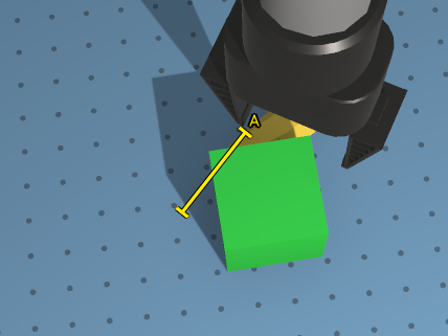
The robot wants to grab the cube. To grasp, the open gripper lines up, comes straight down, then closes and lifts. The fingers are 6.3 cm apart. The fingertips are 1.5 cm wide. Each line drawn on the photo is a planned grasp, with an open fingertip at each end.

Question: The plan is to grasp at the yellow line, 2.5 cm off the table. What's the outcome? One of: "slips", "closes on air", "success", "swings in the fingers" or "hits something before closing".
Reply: slips
